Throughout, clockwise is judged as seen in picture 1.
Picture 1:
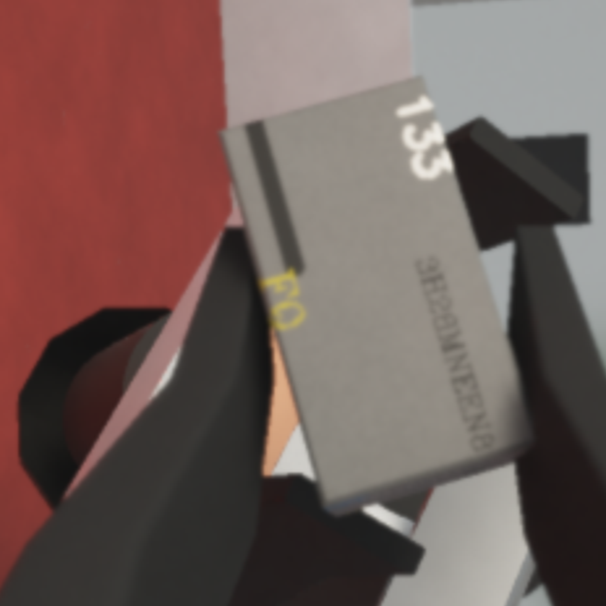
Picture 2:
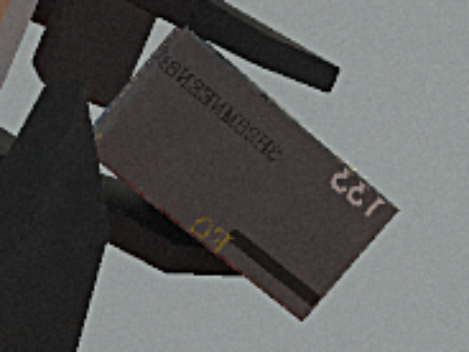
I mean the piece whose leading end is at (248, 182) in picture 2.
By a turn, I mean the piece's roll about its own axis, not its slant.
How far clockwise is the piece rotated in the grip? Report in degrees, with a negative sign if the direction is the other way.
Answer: -16
